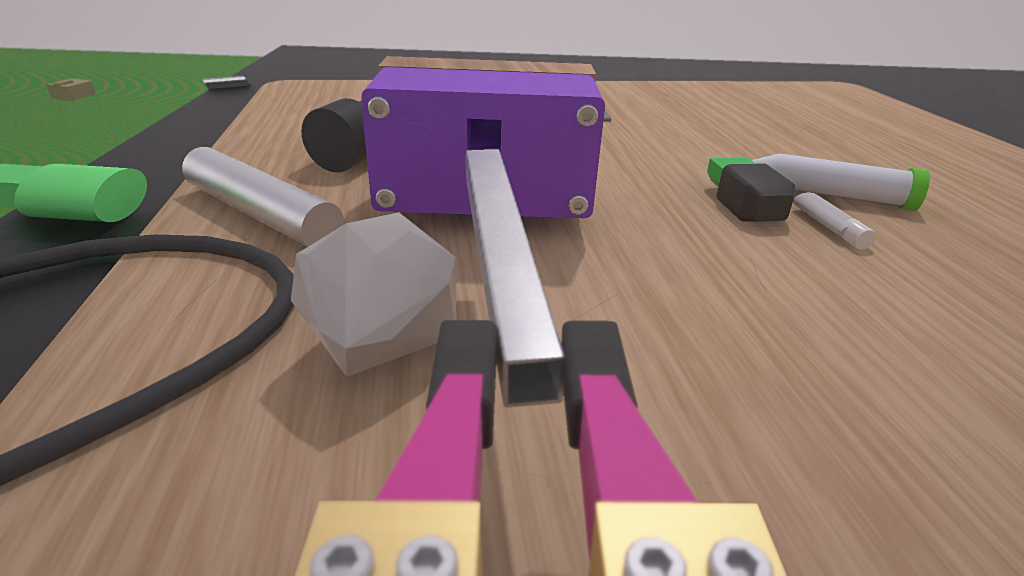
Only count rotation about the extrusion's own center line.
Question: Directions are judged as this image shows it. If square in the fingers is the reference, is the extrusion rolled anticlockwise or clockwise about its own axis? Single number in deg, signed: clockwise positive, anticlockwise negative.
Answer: 0

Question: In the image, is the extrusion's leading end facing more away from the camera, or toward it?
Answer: away
